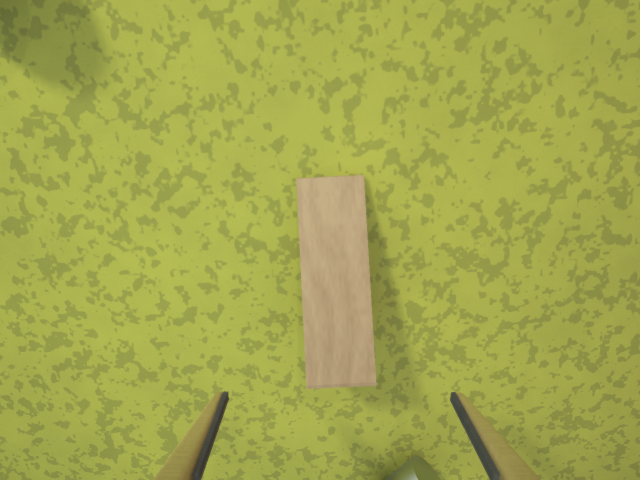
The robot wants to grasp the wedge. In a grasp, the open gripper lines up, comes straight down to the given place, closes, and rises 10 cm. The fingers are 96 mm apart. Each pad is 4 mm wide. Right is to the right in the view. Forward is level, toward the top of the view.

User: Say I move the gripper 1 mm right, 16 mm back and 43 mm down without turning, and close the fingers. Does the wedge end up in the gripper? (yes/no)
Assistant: no

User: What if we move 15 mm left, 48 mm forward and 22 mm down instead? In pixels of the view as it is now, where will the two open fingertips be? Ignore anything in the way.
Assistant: [199, 271] and [409, 272]
